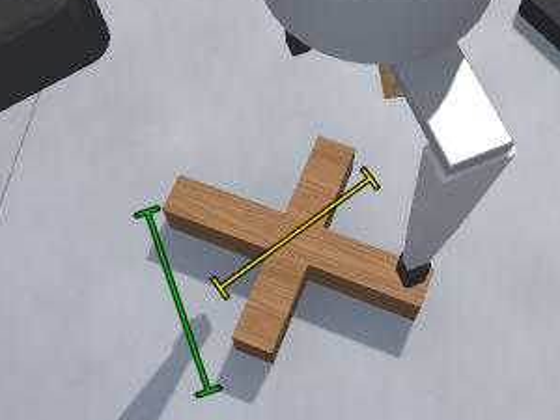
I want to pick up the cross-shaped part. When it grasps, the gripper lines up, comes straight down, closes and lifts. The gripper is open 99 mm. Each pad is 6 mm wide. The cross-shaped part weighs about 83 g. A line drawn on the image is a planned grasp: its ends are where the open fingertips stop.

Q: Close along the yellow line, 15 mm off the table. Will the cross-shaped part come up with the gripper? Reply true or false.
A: true
